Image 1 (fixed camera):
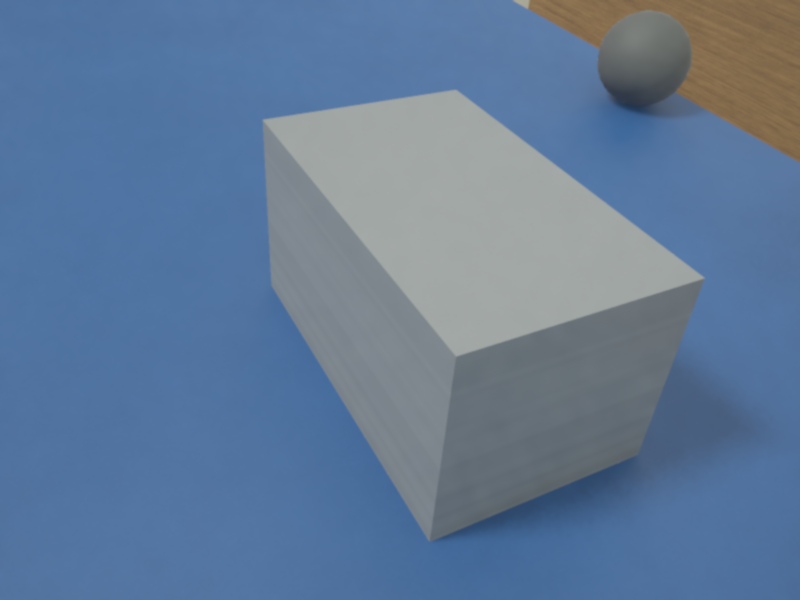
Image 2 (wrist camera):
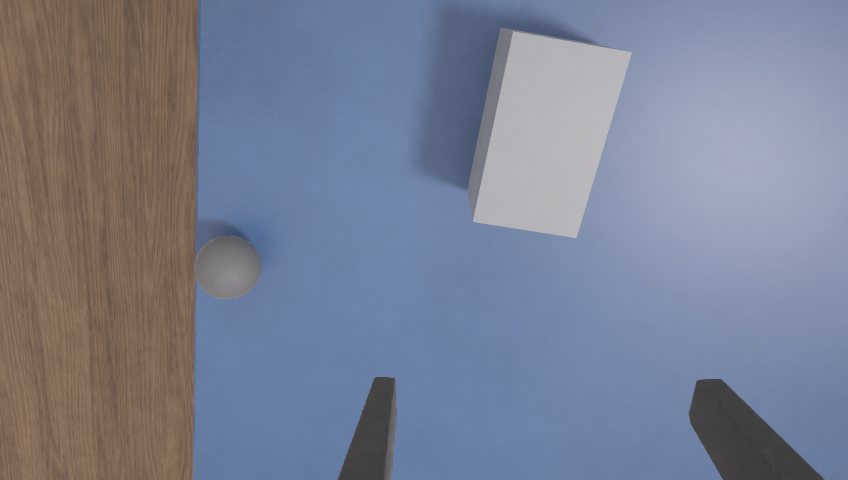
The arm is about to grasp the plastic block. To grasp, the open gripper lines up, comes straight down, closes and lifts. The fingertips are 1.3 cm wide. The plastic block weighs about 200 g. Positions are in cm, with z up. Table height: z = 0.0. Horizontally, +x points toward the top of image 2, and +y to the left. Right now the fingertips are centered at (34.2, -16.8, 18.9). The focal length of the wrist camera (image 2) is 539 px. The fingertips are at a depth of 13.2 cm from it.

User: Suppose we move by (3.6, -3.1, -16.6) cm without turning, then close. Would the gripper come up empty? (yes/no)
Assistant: no

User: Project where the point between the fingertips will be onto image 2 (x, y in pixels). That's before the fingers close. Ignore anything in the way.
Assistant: (550, 118)

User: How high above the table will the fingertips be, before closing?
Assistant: 2.3 cm

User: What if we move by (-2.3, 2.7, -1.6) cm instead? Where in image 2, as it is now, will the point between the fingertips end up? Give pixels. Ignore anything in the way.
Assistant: (433, 421)

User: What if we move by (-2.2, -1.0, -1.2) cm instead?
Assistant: (564, 431)

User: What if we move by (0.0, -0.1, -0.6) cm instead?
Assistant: (542, 382)

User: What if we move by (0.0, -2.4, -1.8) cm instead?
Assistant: (618, 353)

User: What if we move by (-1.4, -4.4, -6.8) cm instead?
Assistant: (625, 306)
